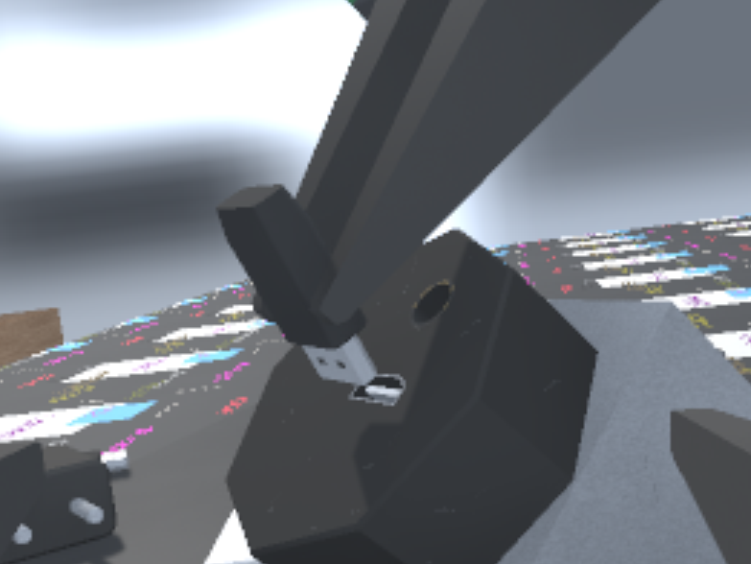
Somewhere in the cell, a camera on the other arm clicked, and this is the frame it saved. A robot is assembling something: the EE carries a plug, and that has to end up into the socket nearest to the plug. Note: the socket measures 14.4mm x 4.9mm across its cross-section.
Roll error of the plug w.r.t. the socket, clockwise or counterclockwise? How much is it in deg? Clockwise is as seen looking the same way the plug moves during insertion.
counterclockwise, 1°
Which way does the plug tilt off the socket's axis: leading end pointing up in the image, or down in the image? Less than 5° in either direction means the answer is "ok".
down
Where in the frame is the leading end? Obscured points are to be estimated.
(351, 374)
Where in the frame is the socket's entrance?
(379, 388)
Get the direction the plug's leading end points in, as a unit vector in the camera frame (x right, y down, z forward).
[0.43, 0.82, 0.38]
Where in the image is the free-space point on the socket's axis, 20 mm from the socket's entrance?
(298, 322)
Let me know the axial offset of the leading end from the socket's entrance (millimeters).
5.8 mm
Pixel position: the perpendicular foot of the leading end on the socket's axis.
(356, 369)
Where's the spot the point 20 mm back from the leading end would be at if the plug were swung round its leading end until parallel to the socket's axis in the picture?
(268, 306)
